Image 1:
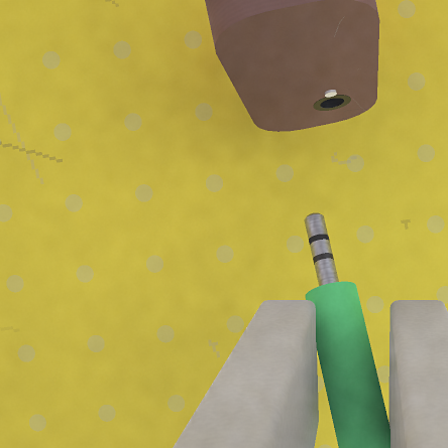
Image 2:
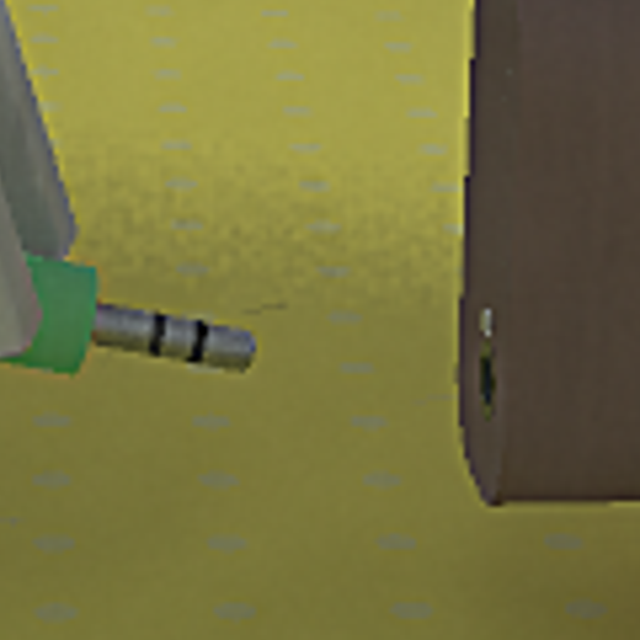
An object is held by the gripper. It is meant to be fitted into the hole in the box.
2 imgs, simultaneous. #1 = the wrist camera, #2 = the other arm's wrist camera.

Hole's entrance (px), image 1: (332, 102)
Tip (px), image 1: (313, 216)
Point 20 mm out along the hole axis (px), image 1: (355, 216)
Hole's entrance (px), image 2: (487, 379)
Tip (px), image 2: (251, 352)
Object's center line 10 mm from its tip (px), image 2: (132, 330)
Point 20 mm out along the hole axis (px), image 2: (241, 383)
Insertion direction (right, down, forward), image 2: [0.97, -0.02, 0.24]
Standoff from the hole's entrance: 18.4 mm
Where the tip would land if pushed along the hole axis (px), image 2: (472, 349)
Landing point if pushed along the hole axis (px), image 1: (291, 111)
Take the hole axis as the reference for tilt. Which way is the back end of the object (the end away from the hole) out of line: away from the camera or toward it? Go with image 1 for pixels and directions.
Toward it
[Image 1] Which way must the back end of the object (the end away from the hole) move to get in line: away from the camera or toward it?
Away from the camera
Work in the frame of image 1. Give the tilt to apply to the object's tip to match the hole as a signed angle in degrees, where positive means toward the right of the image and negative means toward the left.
+2°
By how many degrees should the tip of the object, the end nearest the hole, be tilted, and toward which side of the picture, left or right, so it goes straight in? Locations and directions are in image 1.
2° to the right
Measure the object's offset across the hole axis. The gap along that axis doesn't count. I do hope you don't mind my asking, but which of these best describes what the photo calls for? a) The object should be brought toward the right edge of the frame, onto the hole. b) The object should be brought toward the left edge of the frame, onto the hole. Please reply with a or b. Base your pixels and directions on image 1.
a
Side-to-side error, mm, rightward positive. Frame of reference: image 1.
-7.1 mm
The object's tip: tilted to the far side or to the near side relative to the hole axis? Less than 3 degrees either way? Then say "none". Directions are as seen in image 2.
Far side
